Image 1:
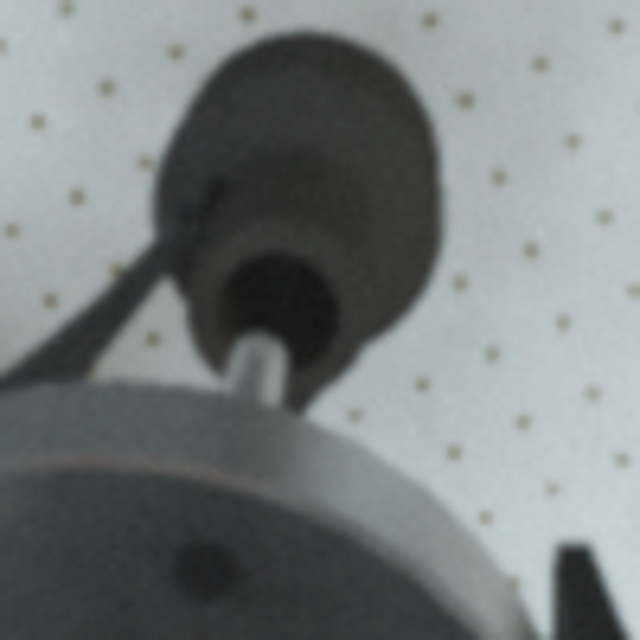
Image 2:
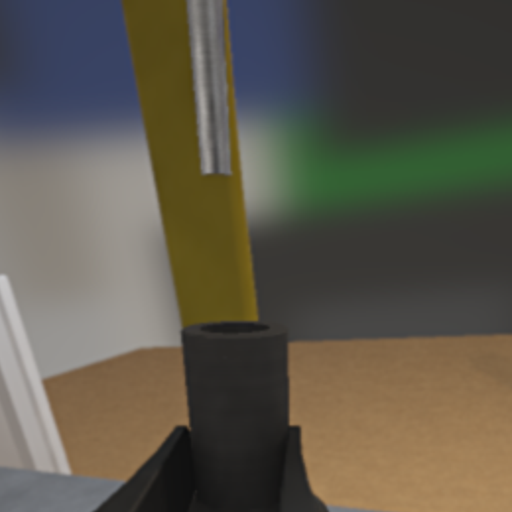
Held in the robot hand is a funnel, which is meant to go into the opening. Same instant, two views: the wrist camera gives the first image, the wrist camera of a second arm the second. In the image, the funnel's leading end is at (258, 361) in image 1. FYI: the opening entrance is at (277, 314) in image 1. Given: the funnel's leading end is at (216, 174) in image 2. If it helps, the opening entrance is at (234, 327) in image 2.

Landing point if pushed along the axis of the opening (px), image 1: (276, 285)
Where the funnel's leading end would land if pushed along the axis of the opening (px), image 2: (225, 325)
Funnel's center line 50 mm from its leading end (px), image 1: (201, 586)
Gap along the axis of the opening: 26.2 mm
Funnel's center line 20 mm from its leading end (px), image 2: (207, 35)
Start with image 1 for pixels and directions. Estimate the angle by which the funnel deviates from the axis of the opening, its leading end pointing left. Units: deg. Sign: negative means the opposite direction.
0
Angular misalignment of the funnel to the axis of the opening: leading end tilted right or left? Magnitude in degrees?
0 deg
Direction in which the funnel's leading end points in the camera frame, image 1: [-0.01, -0.49, 0.87]
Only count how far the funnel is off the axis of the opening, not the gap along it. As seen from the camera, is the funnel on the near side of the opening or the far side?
near
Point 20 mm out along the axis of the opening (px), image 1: (264, 373)
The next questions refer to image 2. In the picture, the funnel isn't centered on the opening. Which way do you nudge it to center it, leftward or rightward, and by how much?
Rightward, 1.7 mm
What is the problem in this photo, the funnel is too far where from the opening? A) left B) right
A
